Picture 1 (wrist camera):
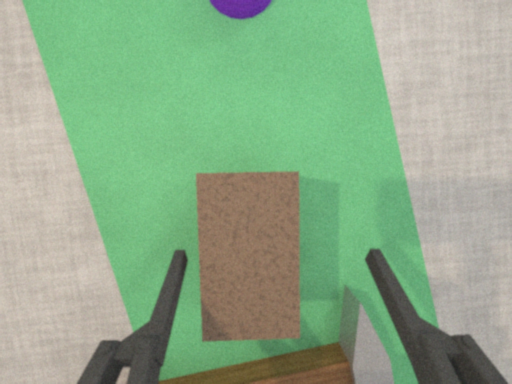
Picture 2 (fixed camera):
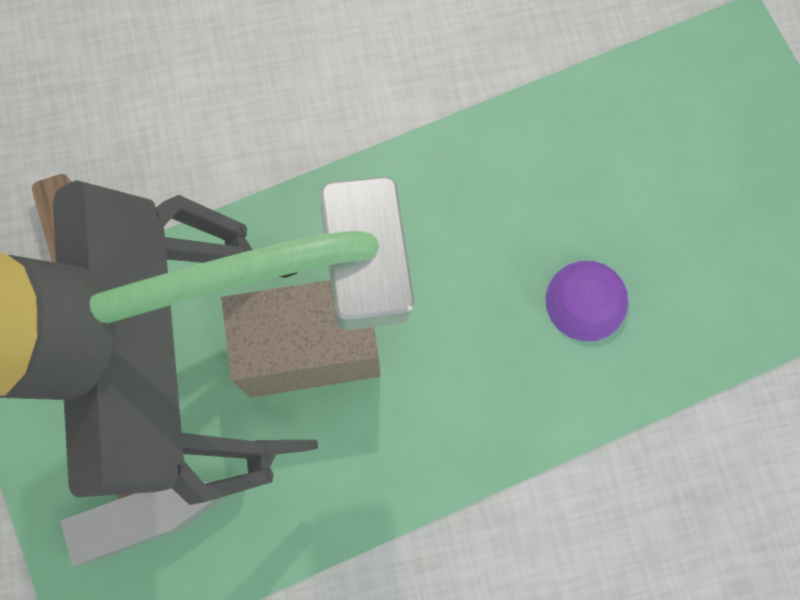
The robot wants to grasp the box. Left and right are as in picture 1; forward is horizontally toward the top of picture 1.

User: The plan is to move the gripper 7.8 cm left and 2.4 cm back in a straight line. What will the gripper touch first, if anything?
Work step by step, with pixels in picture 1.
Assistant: Path of the gripper's tip: [277, 254] to [142, 297]
Height above the table: 6.5 cm to 6.5 cm
After 4.4 cm, a finger hits the box at [298, 311].
Answer: The box
